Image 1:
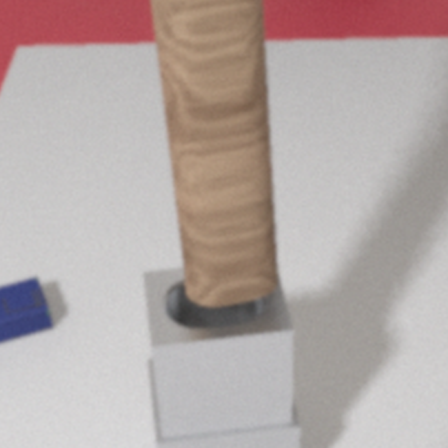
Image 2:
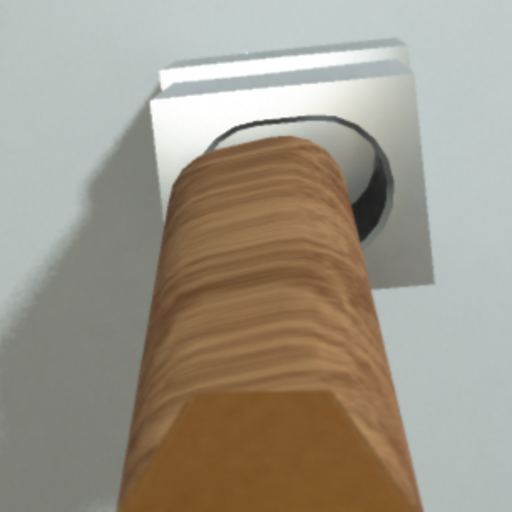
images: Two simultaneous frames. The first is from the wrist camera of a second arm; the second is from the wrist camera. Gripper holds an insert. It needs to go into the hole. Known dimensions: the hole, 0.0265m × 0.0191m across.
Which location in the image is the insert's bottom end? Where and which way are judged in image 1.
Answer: [232, 284]
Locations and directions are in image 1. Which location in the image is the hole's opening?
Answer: [215, 300]
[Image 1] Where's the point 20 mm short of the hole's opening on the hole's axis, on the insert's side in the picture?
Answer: [211, 241]
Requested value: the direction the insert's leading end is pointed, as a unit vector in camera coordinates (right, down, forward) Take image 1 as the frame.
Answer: [0.11, 0.80, 0.60]
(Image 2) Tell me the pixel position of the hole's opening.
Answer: [292, 192]
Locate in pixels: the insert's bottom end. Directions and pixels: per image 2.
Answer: [257, 203]
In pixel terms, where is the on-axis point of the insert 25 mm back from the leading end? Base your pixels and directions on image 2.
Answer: [259, 266]
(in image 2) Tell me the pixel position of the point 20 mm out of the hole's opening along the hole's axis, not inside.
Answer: [291, 215]
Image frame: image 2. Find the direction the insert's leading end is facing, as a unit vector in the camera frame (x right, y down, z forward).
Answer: [0.05, -0.23, 0.97]
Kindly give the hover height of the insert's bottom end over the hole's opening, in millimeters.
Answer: 4 mm
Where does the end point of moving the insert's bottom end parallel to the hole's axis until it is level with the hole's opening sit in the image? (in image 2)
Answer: [258, 198]
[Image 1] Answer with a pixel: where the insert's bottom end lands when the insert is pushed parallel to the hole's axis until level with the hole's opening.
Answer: [232, 296]
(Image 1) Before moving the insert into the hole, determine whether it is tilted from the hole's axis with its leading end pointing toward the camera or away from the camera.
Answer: toward
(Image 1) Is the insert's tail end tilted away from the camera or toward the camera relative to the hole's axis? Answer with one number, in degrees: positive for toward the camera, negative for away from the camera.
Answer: -9
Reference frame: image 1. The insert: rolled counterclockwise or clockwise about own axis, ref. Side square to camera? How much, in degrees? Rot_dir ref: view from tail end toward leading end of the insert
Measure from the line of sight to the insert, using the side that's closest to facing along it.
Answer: counterclockwise, 12°
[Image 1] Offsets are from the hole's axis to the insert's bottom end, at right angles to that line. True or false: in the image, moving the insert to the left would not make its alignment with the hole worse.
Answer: True
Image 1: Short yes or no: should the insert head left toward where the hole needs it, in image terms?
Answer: Yes
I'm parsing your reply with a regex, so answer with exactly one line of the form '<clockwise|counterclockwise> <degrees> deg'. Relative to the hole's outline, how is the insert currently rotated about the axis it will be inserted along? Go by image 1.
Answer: counterclockwise 7 deg
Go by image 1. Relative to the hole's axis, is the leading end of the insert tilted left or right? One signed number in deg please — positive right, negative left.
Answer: +2
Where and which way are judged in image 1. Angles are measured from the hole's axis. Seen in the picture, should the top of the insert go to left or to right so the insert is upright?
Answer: right
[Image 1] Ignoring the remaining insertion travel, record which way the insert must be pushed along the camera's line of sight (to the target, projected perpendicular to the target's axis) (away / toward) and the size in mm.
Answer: Toward, 1 mm
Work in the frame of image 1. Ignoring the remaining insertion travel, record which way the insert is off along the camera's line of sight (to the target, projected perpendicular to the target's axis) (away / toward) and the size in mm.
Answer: Away, 1 mm
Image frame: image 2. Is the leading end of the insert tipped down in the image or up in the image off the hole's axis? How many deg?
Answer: up, 9°
